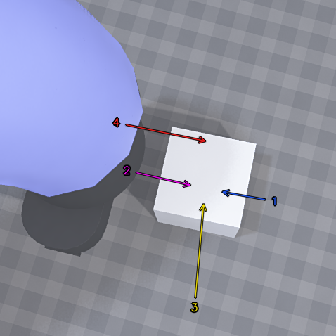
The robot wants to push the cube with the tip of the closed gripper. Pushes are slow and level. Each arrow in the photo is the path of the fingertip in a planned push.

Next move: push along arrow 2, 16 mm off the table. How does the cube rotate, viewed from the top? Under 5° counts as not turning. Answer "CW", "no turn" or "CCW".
no turn
